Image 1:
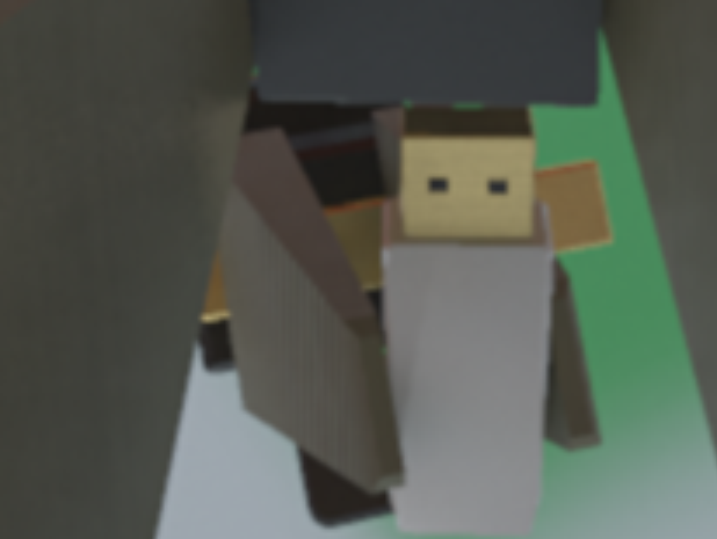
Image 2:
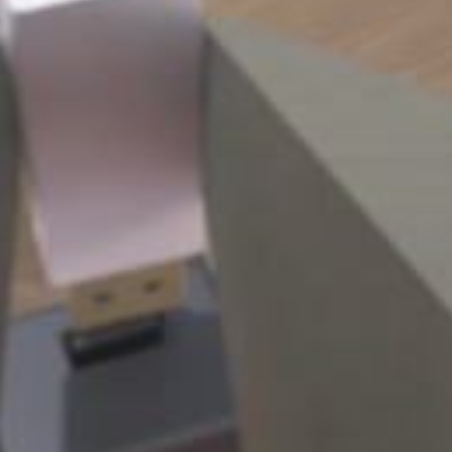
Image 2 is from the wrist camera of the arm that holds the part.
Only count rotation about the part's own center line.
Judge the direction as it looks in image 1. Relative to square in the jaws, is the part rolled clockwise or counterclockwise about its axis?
Clockwise
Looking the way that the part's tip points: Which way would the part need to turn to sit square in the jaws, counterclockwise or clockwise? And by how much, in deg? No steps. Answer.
Clockwise, 13°
